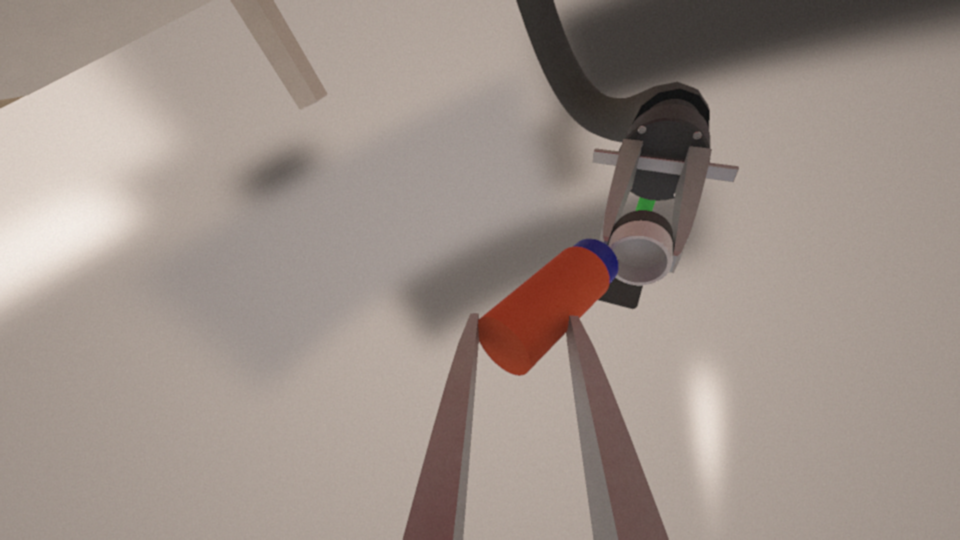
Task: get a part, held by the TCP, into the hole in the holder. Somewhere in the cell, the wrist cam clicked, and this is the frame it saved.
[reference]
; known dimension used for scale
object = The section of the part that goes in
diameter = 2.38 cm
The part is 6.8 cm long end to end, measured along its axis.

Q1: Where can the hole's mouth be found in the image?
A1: [637, 261]

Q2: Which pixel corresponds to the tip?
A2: [595, 260]

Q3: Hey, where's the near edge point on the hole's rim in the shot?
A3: [643, 239]

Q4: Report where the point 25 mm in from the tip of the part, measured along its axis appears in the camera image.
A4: [566, 287]

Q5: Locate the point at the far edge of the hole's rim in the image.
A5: [632, 281]

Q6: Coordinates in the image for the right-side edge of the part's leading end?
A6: [618, 269]

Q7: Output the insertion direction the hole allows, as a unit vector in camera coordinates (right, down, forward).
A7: [0.39, -0.58, 0.72]

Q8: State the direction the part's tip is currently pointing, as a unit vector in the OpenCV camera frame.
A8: [0.68, -0.48, 0.56]

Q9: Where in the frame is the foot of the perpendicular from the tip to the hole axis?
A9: [636, 266]

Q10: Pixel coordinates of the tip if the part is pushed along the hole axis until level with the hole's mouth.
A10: [597, 255]

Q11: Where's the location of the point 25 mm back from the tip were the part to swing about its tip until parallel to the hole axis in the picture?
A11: [586, 293]

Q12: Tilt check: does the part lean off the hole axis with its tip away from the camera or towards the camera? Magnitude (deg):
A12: 0.5 degrees towards

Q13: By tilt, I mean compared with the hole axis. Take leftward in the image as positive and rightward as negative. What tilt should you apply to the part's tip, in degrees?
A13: 20.2°

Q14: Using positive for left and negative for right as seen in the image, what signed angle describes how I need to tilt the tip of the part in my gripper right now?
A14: 20.2°

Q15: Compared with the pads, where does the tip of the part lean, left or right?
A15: right
